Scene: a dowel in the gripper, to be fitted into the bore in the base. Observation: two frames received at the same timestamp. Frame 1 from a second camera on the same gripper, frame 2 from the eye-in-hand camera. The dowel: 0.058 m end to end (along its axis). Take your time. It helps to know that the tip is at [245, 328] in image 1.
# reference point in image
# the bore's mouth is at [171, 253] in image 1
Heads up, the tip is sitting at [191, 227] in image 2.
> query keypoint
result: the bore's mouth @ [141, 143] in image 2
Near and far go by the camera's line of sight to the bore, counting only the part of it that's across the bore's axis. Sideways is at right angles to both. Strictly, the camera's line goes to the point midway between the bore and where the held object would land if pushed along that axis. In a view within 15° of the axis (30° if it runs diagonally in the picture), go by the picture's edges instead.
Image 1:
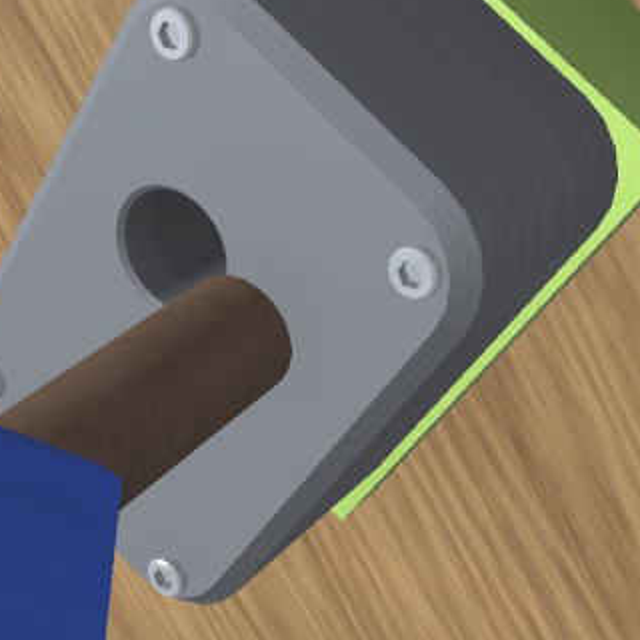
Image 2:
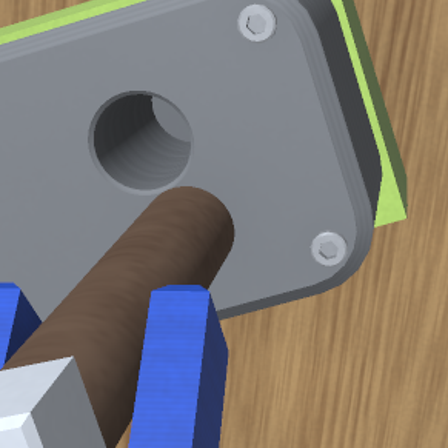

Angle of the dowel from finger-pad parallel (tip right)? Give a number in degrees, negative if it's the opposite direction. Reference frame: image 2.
3

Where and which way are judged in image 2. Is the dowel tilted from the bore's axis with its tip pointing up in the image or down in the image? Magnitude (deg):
3° up

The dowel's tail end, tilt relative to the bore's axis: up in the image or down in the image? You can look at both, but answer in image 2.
Down

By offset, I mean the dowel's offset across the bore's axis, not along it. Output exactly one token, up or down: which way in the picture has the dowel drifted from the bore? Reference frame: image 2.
down

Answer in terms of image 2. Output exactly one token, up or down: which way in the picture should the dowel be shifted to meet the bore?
up

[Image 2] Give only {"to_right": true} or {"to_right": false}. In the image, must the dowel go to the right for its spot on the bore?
{"to_right": false}

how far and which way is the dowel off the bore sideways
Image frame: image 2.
5.8 mm right
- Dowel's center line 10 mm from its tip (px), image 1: [165, 386]
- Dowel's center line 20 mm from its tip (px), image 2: [137, 300]
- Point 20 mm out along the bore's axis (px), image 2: [83, 189]
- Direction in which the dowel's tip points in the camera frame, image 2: [0.07, -0.30, 0.95]
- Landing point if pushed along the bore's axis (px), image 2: [197, 218]
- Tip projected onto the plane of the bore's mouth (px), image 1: [270, 312]

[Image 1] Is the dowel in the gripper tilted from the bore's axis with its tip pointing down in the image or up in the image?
Up

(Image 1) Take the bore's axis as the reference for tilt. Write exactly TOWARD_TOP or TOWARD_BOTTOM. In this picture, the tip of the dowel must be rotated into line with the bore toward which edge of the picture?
TOWARD_BOTTOM

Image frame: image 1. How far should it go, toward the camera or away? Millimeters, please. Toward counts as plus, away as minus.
-6.2 mm

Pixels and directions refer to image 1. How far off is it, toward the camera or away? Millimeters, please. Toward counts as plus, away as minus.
+6.2 mm
